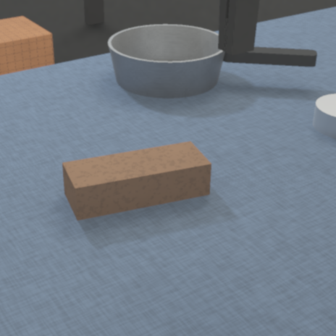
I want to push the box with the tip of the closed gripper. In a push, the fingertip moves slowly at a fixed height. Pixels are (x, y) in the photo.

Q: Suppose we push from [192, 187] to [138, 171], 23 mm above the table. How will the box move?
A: It slides, and turns counterclockwise by about 10° (seen from above).
